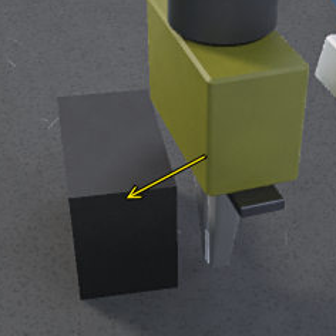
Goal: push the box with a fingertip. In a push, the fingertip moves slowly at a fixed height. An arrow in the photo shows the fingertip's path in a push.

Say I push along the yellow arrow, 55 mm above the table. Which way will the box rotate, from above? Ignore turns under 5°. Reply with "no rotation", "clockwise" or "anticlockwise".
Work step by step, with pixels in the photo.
The push goes from (204, 156) to (128, 197).
In the photo, it goes mostly left.
The center of mass is at (115, 189). Projected to the push's height, it's at (113, 161).
The push's line passes below the center of mass.
Pushing left, below the center of mass, turns it clockwise.
Answer: clockwise
